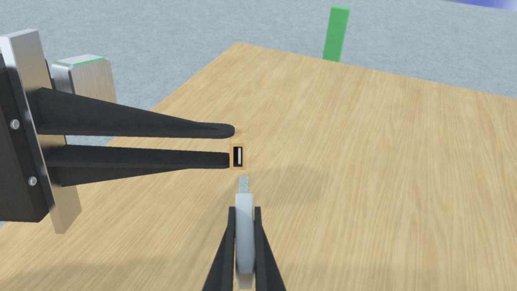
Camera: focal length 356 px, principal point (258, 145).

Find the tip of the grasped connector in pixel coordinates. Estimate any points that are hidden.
(243, 185)

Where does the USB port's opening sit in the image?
(237, 156)

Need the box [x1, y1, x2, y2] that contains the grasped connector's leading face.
[238, 176, 248, 195]

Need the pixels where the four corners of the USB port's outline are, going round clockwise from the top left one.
(233, 146), (242, 146), (242, 167), (233, 166)

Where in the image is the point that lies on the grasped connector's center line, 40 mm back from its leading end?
(245, 259)

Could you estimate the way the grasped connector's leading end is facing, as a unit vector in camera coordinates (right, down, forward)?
[-0.05, -0.59, 0.80]

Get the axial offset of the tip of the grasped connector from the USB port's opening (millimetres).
29 mm

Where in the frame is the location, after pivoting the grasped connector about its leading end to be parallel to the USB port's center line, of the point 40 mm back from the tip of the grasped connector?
(242, 247)

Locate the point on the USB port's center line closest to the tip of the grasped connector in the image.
(236, 187)

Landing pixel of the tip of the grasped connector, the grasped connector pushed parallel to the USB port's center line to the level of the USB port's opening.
(243, 155)

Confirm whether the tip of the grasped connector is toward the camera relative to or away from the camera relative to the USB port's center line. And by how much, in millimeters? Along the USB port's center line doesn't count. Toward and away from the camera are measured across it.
toward, 1 mm

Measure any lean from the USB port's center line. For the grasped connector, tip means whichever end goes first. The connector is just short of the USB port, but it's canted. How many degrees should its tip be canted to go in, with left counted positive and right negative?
-2°

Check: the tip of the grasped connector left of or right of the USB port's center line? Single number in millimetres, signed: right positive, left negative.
3

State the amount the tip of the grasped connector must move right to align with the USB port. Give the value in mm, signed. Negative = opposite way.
-3

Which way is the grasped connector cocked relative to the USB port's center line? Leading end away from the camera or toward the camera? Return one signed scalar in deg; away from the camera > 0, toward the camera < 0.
-9

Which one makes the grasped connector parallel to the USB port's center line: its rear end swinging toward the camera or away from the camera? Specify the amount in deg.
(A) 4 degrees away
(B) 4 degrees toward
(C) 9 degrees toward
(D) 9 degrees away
C
